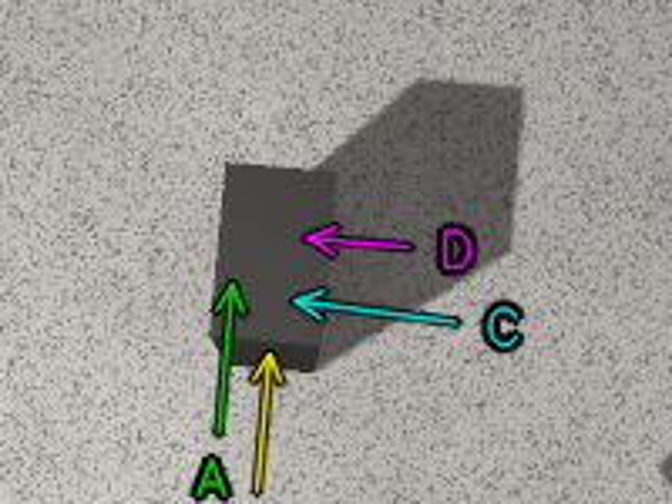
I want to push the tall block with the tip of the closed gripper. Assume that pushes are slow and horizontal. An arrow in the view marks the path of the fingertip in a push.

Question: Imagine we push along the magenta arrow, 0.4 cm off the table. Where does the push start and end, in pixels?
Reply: From (409, 247) to (308, 238)

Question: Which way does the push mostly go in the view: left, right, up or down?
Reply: left

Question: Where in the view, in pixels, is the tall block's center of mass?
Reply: (275, 281)

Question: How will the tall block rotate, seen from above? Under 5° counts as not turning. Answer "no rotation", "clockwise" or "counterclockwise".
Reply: counterclockwise
